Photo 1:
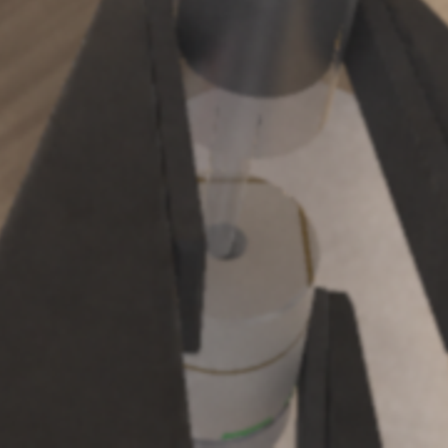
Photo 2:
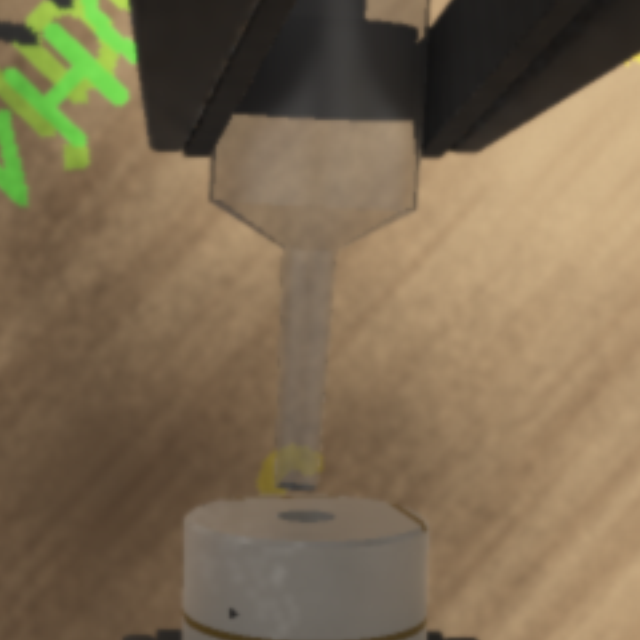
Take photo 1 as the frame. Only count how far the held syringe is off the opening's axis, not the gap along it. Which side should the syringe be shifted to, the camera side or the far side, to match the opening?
The far side, 2.6 mm.
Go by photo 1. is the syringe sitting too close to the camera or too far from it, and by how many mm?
too close to the camera, 2.6 mm
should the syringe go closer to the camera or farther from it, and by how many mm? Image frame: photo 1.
farther from the camera, 2.6 mm
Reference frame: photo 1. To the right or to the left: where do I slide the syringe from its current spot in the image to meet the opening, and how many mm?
To the right, 0.9 mm
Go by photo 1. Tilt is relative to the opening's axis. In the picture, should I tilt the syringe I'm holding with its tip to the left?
No
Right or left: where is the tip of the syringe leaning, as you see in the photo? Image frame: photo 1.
left
